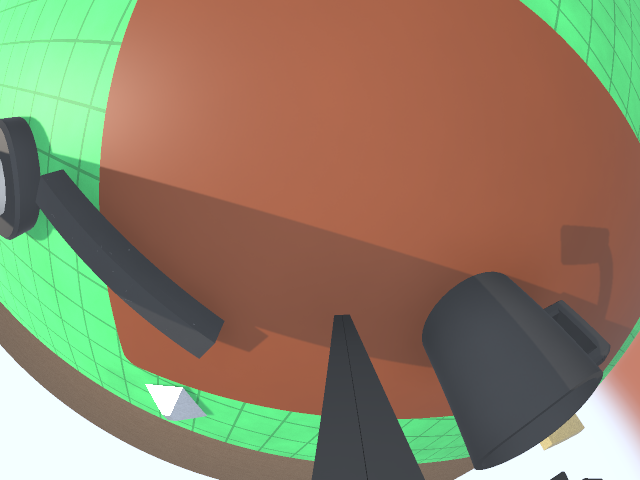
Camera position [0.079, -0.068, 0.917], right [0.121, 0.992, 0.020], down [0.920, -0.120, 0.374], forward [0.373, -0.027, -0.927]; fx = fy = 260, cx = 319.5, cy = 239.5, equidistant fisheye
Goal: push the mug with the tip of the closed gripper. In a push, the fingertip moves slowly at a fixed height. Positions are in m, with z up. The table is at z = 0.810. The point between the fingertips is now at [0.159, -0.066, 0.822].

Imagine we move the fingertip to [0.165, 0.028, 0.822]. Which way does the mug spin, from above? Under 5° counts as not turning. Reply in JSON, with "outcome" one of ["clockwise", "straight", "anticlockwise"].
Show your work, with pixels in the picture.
The push goes from [341, 321] to [506, 297].
In the picture, it goes mostly right.
The center of mass is at [509, 356]. Projected to the push's height, it's at [490, 330].
The push's line passes above the center of mass.
Pushing right, above the center of mass, turns it clockwise.
Answer: {"outcome": "clockwise"}

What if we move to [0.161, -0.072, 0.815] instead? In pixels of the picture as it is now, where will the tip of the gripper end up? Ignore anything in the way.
[328, 316]

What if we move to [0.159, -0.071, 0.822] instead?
[329, 322]

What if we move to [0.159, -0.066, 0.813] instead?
[339, 308]

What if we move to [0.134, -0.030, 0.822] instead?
[418, 263]

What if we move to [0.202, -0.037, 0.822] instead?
[397, 369]
